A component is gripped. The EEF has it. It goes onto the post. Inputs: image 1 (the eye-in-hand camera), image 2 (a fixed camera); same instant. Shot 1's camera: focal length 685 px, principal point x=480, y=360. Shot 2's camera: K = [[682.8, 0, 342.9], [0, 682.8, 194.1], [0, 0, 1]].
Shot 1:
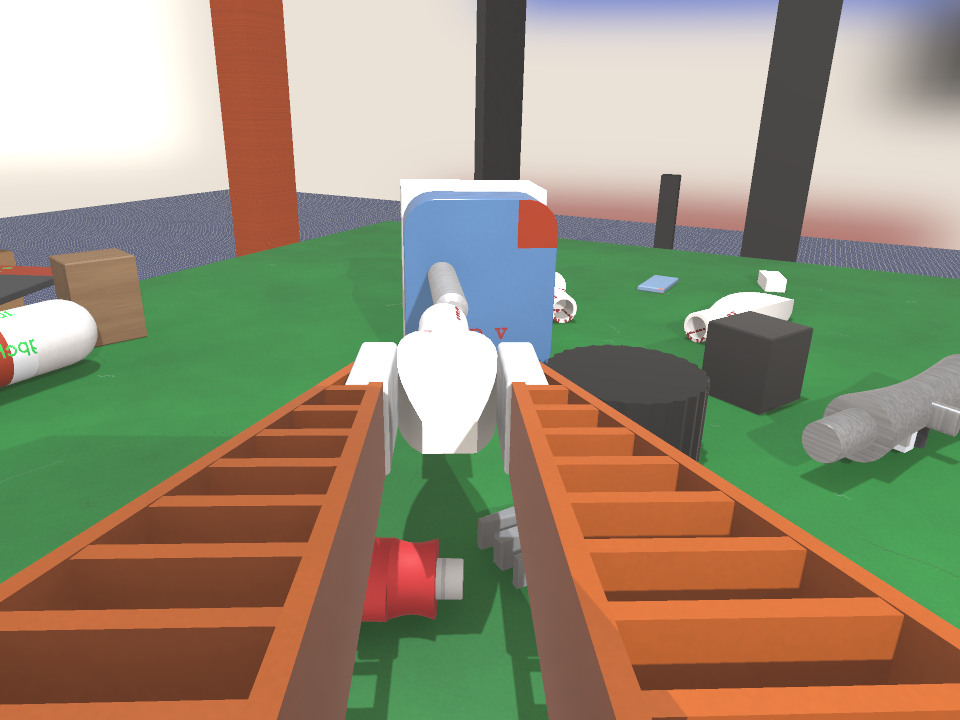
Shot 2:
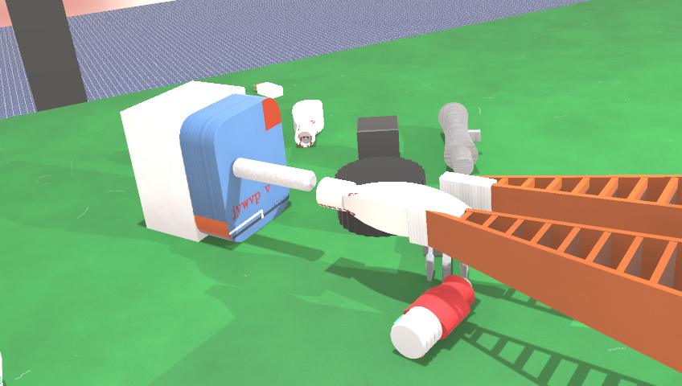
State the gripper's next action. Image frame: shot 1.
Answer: Swing the component's tail end 3° right and 2° to the far side, pivoting on its leading end. Shift the component 3.7 mm right and 1.4 mm to the near side. Then slide it straight on.

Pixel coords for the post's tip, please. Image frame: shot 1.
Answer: x=452, y=311

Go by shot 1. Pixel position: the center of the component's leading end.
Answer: x=443, y=326

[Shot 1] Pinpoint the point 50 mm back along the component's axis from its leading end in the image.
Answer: x=447, y=389

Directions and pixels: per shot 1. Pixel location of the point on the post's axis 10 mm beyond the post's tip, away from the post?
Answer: x=455, y=320

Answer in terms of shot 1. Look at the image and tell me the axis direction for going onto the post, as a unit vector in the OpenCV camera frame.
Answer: [-0.12, -0.35, 0.93]

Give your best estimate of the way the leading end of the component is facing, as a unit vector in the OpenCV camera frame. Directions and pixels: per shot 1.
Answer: [-0.07, -0.33, 0.94]

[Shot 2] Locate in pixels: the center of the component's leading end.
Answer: x=324, y=191

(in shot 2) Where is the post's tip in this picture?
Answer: x=313, y=181

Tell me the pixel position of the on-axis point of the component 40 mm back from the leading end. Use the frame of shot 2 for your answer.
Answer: x=396, y=206

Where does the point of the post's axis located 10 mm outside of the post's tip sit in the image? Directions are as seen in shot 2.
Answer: x=330, y=185

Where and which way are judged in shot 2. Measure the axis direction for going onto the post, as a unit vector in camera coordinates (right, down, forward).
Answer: [-0.86, -0.17, 0.49]

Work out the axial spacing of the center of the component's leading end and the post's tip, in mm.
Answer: 8.5 mm

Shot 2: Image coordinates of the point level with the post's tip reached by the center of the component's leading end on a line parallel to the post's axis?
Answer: x=309, y=188

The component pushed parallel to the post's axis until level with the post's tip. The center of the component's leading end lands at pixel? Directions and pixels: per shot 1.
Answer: x=441, y=318

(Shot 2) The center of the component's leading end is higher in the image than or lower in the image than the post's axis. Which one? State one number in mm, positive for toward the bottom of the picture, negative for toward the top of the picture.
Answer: +3.6

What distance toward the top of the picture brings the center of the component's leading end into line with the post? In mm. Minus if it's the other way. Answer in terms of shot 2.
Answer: +3.6
